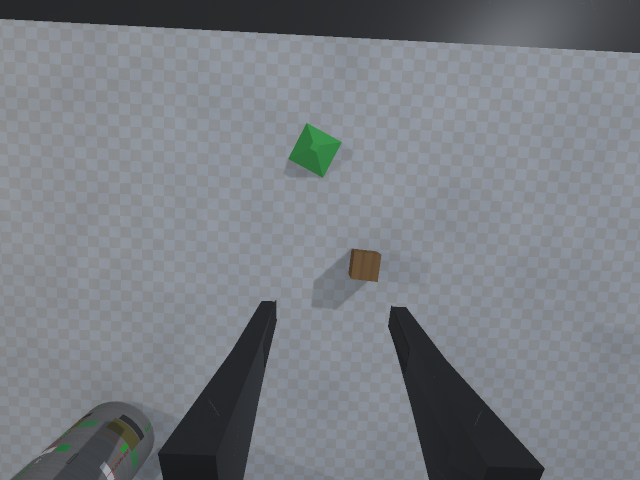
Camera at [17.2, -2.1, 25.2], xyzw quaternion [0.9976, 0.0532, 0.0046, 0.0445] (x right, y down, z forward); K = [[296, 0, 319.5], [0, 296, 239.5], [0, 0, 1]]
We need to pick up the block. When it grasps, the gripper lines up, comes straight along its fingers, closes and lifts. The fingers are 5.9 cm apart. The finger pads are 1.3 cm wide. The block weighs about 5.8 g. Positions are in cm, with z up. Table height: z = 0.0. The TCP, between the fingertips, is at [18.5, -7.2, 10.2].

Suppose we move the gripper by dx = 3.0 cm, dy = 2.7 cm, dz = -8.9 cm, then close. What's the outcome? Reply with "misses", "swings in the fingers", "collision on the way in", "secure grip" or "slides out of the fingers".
secure grip

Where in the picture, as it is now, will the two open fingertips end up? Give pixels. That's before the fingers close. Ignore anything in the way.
[332, 246] and [404, 250]

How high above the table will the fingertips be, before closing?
1.3 cm
